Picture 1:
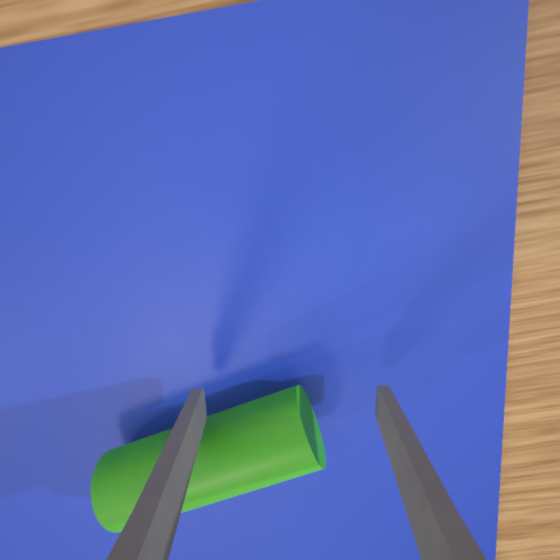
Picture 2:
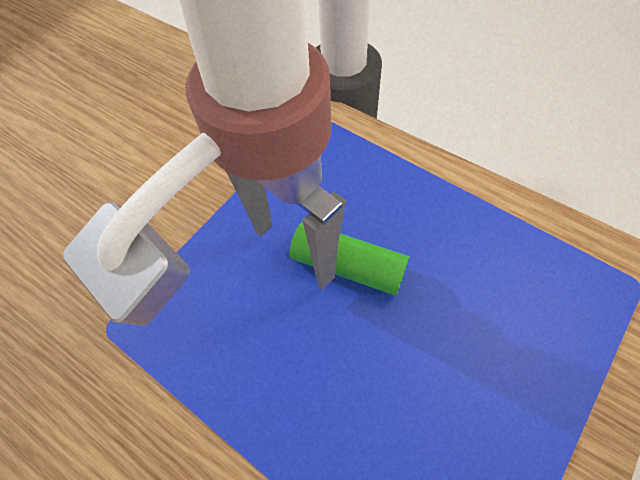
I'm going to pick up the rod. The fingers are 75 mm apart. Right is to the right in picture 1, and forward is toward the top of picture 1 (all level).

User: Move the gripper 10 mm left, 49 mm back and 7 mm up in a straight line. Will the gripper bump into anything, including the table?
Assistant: Yes
